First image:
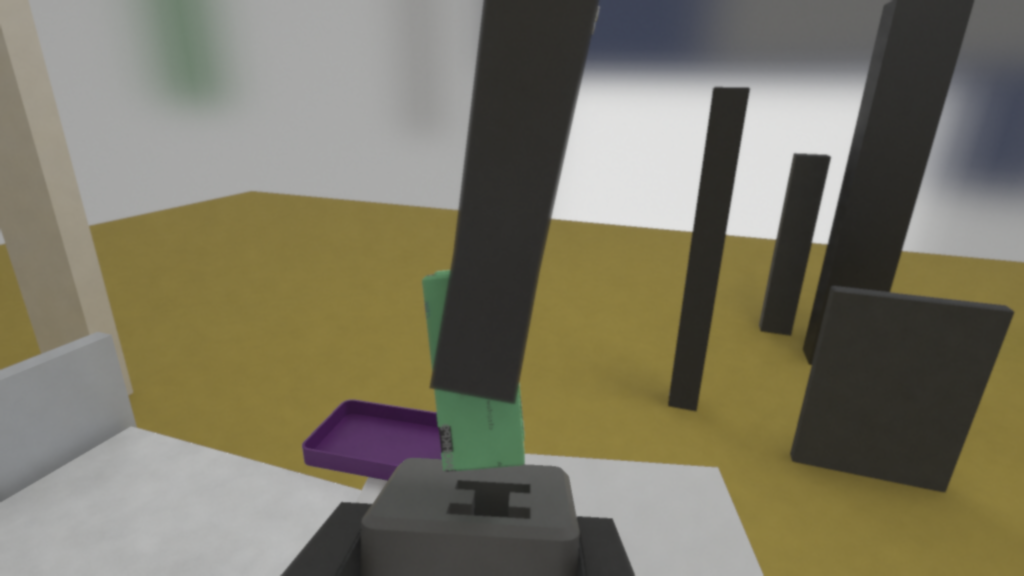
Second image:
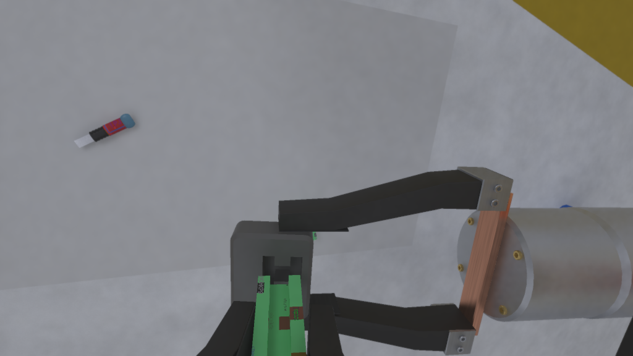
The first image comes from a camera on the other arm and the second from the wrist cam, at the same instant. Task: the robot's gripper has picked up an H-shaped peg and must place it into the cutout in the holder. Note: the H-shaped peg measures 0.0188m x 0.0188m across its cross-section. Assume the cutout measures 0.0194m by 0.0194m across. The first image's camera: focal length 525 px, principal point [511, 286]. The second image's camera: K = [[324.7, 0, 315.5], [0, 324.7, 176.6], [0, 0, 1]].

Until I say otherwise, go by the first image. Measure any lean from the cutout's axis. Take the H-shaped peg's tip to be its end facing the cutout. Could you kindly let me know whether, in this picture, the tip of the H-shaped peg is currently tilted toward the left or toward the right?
The tip is tilted toward the right.
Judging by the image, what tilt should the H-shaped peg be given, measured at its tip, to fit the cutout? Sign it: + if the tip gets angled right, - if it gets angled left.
-8.2°
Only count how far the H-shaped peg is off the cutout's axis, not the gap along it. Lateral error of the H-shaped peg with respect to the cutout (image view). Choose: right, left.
Left
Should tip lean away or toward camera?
toward
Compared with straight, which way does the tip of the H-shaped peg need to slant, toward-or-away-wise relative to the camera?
Toward the camera
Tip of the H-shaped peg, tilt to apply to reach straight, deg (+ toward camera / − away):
3.1°
